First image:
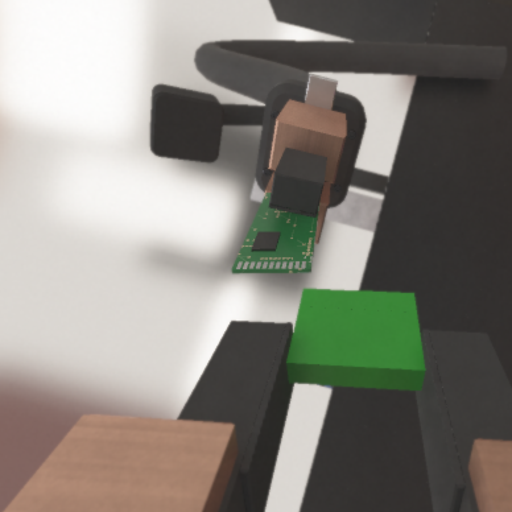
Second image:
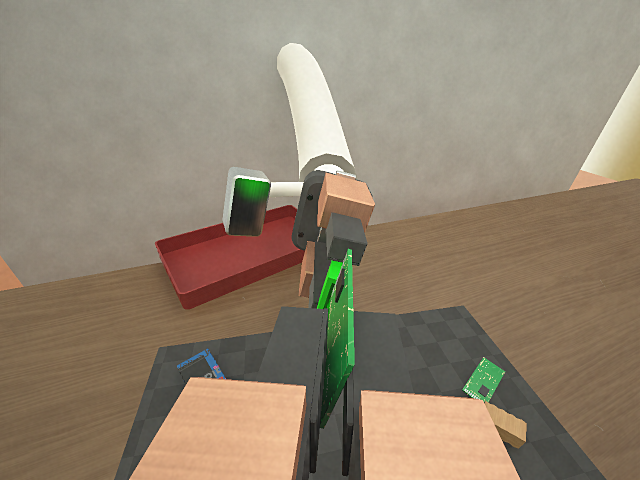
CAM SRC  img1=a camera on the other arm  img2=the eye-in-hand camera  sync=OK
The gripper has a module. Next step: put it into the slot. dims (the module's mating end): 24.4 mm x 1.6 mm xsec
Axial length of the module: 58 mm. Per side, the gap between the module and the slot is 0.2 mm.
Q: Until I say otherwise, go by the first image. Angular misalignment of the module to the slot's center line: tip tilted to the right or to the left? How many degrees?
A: Right, 3°
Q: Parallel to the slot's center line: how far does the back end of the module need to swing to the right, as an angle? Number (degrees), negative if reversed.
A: 3
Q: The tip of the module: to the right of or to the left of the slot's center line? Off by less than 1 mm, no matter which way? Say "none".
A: Left
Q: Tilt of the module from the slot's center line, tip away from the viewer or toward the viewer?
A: Toward
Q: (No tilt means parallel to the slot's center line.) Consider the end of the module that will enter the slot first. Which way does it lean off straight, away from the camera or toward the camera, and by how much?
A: Toward the camera, 4°
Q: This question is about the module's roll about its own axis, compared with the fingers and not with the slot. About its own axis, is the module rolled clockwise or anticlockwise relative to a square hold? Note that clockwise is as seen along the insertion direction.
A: Clockwise
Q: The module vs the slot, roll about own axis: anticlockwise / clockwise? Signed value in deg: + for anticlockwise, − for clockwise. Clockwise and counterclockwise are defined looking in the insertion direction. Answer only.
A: -1
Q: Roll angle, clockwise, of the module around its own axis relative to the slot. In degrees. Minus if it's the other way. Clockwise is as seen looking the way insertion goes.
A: 1
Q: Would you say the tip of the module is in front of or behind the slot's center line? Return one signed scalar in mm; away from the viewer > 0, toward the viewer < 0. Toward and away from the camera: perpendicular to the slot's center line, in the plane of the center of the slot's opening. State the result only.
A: 5.5
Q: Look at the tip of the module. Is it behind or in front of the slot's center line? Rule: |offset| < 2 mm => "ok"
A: Behind
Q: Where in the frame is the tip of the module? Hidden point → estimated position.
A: (271, 271)
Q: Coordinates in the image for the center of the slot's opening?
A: (357, 300)
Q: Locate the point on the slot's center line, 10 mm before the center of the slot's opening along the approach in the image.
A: (358, 276)
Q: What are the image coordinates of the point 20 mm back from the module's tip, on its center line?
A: (280, 237)
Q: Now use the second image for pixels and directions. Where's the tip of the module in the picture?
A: (340, 273)
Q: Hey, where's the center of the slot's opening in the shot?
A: (327, 302)
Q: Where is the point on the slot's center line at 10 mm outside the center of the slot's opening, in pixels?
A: (324, 315)
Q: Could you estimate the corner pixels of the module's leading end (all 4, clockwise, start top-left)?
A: (348, 248), (351, 249), (334, 295), (330, 294)
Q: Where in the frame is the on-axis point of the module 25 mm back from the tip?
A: (339, 310)
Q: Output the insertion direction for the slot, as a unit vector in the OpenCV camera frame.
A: [0.13, -0.46, 0.88]
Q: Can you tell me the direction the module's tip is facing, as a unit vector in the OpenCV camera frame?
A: [0.06, -0.42, 0.91]
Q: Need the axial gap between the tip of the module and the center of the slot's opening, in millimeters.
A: 11.3 mm
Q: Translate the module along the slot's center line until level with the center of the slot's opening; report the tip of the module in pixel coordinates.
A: (343, 259)
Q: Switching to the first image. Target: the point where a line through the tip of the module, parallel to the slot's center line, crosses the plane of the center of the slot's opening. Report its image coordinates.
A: (262, 297)
